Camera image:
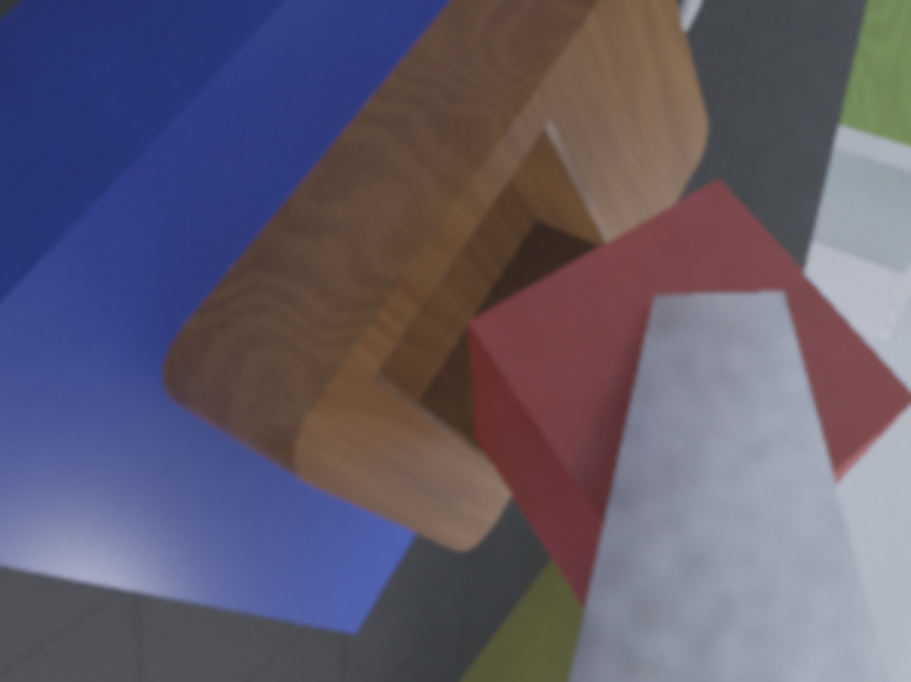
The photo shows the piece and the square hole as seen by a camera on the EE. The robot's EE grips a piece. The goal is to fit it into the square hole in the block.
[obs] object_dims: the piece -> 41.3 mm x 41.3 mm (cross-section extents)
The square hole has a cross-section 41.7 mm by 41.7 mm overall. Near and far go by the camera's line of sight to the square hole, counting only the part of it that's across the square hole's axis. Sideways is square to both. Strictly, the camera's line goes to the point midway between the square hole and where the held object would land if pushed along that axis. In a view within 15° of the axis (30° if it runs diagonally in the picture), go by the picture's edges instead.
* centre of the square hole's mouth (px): (519,301)
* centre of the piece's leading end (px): (592,313)
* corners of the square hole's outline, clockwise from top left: (549,127), (613,250), (492,457), (380,375)
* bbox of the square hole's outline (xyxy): [380, 127, 613, 457]
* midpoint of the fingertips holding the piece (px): (721,402)
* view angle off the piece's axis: 71°
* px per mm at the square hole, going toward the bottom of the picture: 6.5
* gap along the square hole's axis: 13 mm
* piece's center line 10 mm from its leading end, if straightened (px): (648,338)
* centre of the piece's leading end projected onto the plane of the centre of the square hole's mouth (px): (524,283)

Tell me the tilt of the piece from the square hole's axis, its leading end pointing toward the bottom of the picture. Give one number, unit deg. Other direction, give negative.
-27

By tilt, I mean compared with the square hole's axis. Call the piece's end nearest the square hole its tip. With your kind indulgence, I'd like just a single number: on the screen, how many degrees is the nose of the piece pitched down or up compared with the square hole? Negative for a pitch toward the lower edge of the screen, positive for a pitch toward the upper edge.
+27°

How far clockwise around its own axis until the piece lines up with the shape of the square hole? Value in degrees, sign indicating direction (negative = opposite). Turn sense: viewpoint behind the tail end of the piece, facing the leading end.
-16
